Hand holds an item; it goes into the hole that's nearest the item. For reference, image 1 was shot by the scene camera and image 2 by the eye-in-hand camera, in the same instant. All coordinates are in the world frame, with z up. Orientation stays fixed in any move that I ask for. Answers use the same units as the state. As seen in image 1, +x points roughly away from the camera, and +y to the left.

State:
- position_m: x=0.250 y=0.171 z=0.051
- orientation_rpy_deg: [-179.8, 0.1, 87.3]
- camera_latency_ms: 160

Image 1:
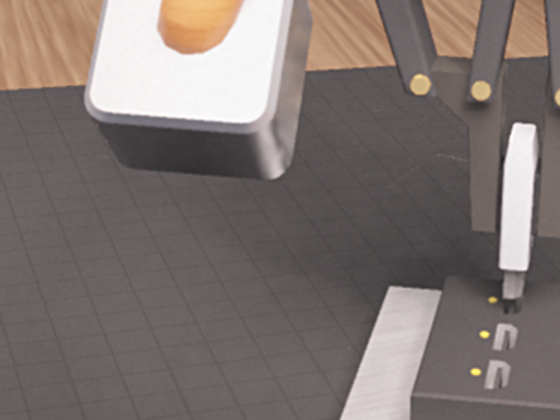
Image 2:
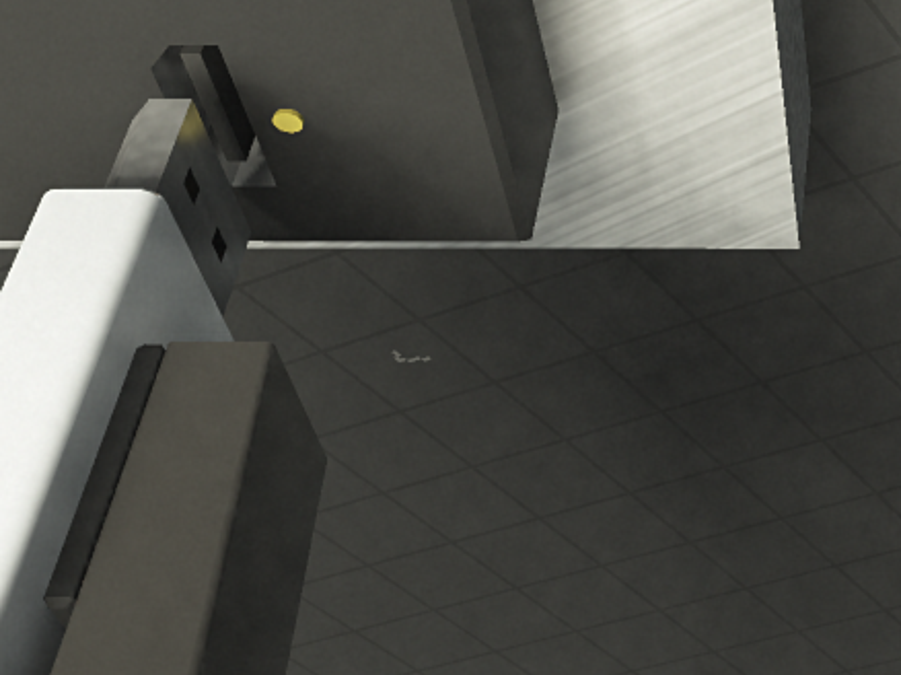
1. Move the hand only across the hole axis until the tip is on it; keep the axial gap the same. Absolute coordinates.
x=0.250 y=0.171 z=0.051
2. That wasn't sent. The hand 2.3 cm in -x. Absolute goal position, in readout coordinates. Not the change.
x=0.227 y=0.171 z=0.051
